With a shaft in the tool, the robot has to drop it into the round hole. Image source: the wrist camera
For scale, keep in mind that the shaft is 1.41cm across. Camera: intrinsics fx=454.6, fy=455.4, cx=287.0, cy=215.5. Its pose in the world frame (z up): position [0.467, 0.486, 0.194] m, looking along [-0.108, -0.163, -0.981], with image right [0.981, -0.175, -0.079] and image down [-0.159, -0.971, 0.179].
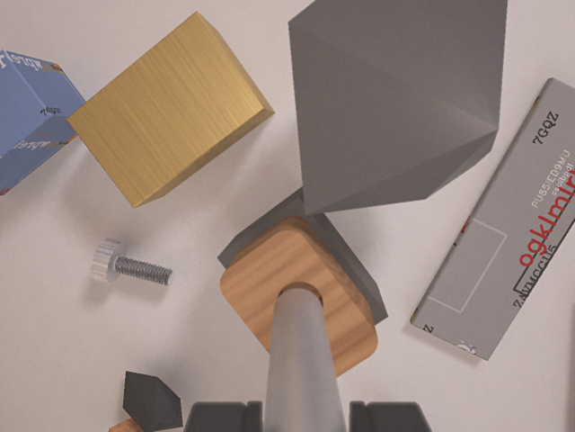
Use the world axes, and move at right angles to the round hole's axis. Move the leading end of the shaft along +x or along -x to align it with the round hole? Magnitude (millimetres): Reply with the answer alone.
-x, 0.1 mm
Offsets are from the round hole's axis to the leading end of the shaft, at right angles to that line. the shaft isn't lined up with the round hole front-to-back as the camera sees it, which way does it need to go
back, away from the camera
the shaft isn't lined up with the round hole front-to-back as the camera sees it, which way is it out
forward, toward the camera
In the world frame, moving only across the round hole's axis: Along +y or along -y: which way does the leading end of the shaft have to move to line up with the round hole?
-y
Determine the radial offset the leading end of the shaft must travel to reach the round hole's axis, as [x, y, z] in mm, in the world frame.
[-0.1, -1.5, 0.0]
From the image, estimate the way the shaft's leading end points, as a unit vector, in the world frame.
[-0.08, 0.01, -1.00]
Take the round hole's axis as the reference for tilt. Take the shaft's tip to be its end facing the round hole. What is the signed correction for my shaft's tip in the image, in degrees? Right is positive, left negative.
4°
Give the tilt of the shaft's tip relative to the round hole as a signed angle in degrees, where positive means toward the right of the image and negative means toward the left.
-4°
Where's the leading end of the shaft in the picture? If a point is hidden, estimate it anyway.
[297, 310]
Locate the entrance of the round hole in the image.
[299, 303]
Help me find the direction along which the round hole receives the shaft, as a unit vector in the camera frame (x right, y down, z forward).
[0.08, -0.18, 0.98]
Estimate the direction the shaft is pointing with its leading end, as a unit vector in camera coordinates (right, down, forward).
[0.00, -0.18, 0.98]
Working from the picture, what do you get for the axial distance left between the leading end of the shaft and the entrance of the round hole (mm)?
9.1 mm
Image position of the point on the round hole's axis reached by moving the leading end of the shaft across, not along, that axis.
[298, 315]
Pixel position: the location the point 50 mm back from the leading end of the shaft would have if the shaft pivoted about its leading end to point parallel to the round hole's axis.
[282, 416]
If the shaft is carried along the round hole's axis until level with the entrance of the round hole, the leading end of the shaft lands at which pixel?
[299, 299]
